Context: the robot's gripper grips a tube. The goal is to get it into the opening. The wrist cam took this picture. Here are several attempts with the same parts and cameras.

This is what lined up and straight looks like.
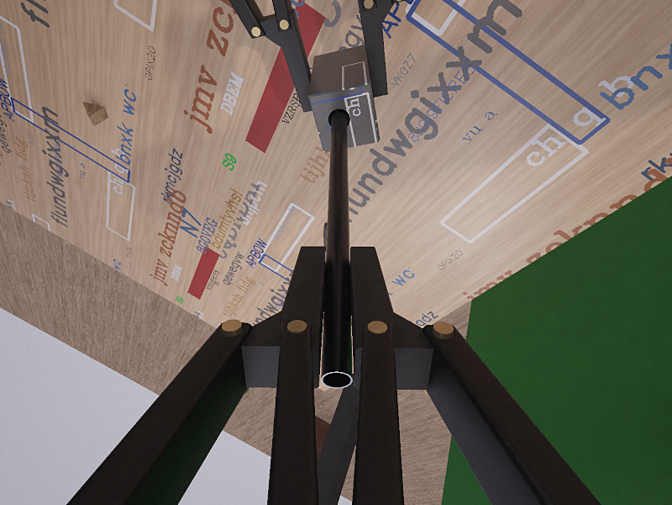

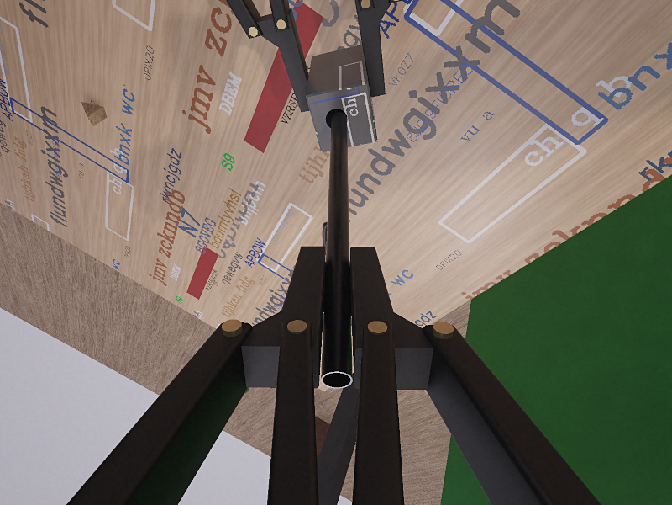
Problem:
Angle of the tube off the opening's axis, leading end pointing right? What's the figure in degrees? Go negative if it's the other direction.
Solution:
0

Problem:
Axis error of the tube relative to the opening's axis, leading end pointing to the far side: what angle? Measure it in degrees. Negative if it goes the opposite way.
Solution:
0

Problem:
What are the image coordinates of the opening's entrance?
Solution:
(336, 119)

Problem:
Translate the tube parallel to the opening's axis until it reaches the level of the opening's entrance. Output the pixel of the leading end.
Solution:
(339, 119)

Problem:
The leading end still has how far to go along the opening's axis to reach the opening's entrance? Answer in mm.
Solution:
0.2 mm

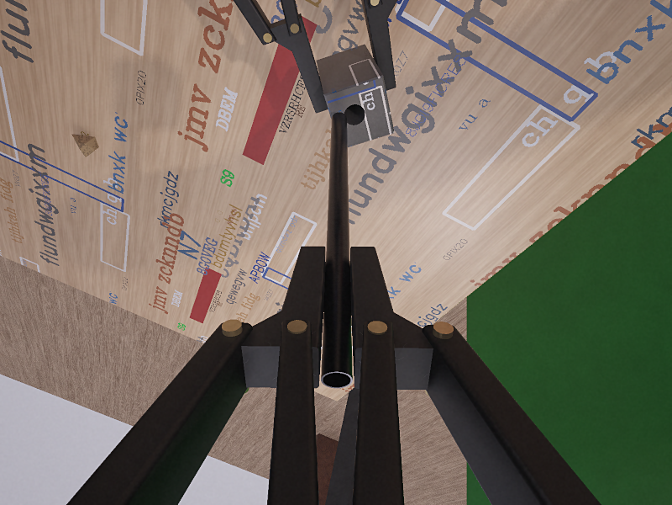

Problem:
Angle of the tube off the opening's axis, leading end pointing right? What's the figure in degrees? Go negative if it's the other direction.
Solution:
7

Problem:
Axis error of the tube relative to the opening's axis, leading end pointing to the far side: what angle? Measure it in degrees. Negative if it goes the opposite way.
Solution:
0

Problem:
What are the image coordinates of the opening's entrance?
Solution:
(354, 115)

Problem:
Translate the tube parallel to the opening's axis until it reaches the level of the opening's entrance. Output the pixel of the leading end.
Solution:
(337, 114)

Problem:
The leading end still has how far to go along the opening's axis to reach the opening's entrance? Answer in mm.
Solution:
7.3 mm

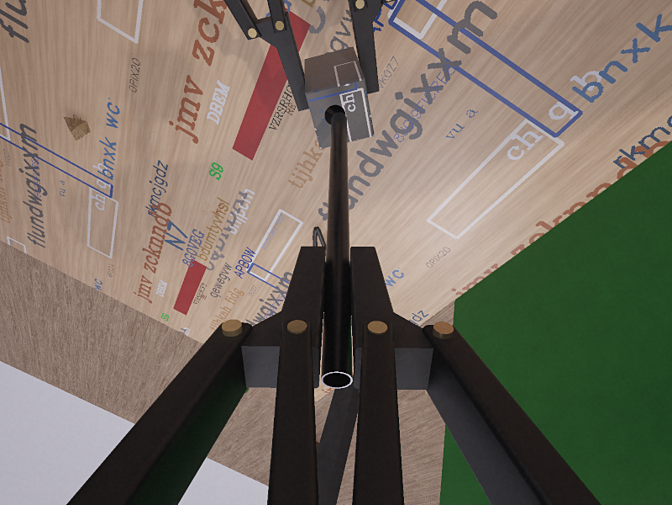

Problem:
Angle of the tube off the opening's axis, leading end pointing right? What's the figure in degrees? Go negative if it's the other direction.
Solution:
5

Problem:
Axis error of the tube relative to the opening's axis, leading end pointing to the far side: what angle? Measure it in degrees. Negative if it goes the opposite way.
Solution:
-2

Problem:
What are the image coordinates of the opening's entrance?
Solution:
(335, 115)

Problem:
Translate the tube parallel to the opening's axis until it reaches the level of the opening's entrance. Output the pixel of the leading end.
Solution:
(337, 112)

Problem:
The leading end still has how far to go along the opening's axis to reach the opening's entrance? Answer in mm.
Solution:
10.0 mm

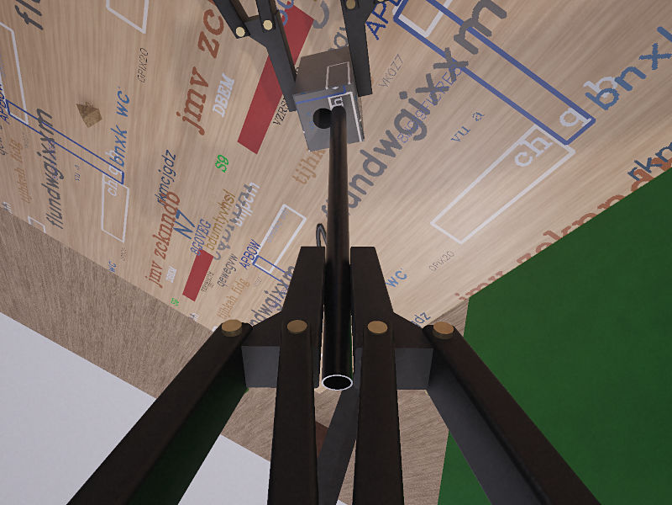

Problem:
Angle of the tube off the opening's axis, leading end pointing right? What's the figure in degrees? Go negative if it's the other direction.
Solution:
0

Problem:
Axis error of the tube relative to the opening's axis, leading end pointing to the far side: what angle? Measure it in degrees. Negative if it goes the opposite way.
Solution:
-2

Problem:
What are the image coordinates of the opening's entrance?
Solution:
(323, 118)

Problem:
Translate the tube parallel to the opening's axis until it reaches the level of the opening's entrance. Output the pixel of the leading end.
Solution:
(338, 111)

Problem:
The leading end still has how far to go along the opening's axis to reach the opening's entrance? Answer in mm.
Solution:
2.4 mm

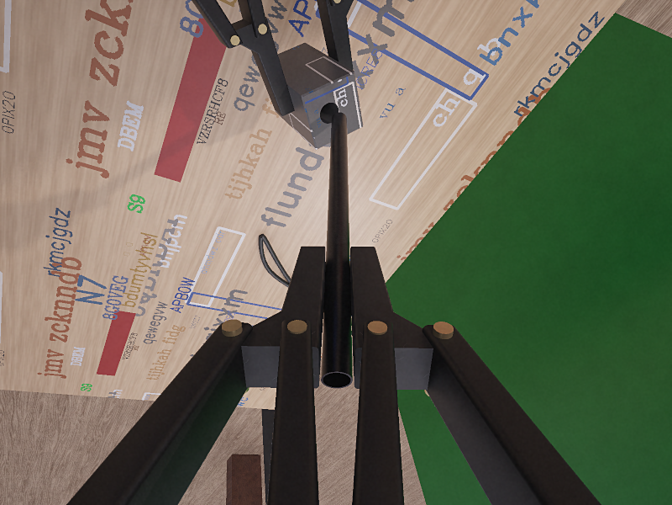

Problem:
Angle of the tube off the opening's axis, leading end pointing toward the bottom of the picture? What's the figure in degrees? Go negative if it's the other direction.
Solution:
-20

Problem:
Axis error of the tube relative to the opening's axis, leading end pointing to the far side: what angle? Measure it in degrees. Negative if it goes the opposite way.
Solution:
22

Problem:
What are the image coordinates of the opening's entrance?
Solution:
(329, 113)

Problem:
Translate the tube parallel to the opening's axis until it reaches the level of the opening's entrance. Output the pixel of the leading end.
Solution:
(330, 112)

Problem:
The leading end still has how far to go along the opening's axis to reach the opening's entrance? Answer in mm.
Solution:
10.0 mm

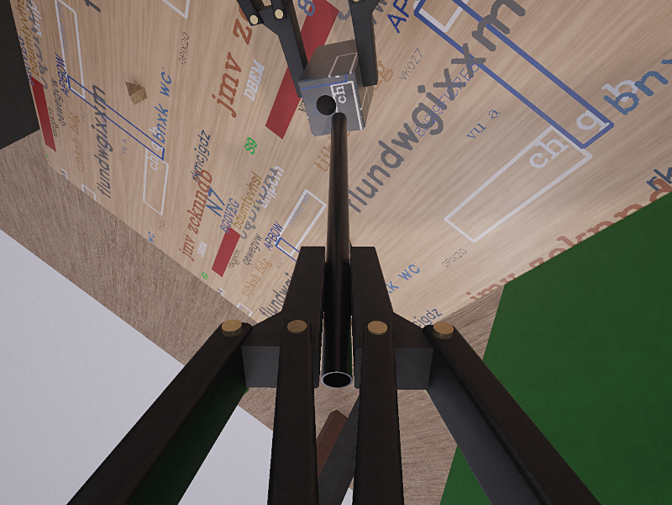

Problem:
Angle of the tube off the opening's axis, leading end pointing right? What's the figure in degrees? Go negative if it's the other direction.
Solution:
-7

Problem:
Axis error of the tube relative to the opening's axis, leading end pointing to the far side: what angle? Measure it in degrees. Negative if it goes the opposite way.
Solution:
3

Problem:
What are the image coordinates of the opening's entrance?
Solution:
(326, 105)

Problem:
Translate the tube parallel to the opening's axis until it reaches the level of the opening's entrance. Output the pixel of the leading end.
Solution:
(343, 105)

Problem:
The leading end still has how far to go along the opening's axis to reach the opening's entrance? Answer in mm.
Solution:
18.3 mm
